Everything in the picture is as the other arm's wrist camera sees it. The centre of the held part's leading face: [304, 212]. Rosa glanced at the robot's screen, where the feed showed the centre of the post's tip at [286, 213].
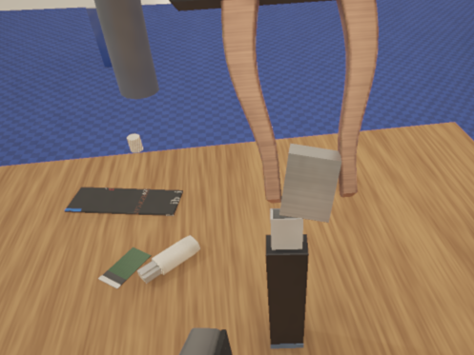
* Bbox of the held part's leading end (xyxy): [279, 202, 328, 223]
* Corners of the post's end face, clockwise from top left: [270, 208], [302, 207], [303, 219], [270, 219]
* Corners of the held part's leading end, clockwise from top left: [281, 202], [327, 209], [328, 223], [279, 215]
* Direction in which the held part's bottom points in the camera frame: [-0.14, 0.90, 0.41]
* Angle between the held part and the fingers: 18°
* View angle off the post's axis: 46°
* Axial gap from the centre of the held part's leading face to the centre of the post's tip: 13.6 mm
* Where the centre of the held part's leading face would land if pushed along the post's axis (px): [303, 232]
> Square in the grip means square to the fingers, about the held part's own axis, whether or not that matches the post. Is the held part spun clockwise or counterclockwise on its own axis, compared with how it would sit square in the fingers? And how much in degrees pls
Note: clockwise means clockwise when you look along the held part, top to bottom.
Clockwise, 7°
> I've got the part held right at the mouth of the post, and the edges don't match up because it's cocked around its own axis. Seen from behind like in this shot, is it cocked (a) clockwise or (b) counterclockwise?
a
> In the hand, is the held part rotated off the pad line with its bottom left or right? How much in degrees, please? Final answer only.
Left, 12°
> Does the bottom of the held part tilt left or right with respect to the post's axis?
Left
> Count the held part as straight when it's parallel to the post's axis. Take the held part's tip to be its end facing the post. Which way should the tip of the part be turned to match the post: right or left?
Right
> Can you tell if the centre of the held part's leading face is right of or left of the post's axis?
Right
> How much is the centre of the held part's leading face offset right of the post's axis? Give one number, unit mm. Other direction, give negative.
8.6
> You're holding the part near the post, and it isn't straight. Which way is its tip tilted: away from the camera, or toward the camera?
toward
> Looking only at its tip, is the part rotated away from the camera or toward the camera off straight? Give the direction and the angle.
Toward the camera, 17°
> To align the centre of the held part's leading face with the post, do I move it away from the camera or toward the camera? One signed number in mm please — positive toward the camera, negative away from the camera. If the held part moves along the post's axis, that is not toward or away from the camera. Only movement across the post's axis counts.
-12.8
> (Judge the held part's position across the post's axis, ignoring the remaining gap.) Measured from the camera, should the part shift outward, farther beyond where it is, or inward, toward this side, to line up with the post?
Outward
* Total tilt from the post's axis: 18°
